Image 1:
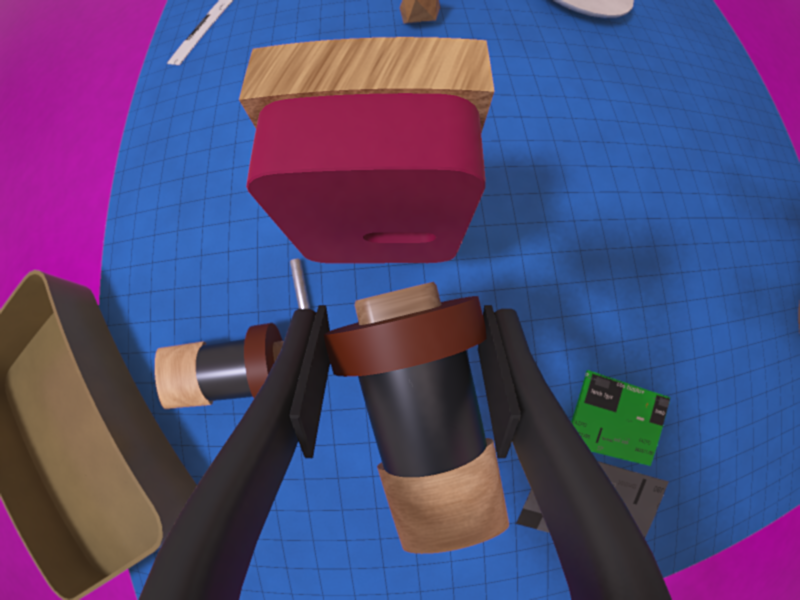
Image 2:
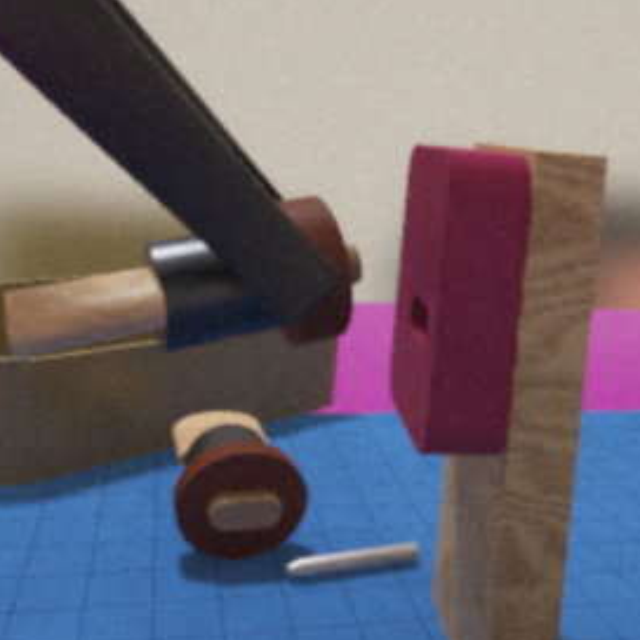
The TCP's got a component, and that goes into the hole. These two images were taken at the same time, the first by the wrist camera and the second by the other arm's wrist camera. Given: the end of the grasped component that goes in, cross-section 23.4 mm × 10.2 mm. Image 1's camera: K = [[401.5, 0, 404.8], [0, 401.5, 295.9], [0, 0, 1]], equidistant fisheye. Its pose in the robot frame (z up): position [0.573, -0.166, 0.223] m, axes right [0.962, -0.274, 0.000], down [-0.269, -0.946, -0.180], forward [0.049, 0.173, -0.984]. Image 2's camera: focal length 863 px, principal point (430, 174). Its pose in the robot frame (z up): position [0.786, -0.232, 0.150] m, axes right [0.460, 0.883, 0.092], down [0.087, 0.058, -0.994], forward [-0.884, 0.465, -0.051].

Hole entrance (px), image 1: (399, 237)
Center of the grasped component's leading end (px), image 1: (394, 291)
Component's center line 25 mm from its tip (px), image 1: (415, 377)
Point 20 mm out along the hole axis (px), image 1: (399, 298)
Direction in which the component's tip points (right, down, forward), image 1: [-0.24, -0.97, -0.02]
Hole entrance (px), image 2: (418, 319)
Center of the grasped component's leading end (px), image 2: (347, 260)
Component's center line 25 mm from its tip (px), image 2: (254, 278)
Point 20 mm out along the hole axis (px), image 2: (344, 316)
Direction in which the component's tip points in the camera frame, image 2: [0.90, -0.13, 0.42]
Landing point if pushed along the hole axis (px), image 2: (423, 265)
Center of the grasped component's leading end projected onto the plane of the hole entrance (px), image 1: (394, 221)
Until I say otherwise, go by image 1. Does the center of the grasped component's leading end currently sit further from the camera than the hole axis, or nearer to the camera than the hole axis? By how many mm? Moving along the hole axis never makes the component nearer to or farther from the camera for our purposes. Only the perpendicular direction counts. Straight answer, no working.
Nearer, 14.5 mm
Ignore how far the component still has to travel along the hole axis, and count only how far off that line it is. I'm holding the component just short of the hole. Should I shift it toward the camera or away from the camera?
I should shift it away from the camera.
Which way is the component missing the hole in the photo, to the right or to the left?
It's missing it to the left.
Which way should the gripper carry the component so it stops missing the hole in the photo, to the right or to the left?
It should carry it to the right.
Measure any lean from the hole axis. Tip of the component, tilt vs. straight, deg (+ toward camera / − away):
11°
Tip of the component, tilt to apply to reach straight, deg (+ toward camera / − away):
-11°
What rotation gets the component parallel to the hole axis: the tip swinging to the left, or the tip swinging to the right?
Right
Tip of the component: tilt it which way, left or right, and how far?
14° to the right
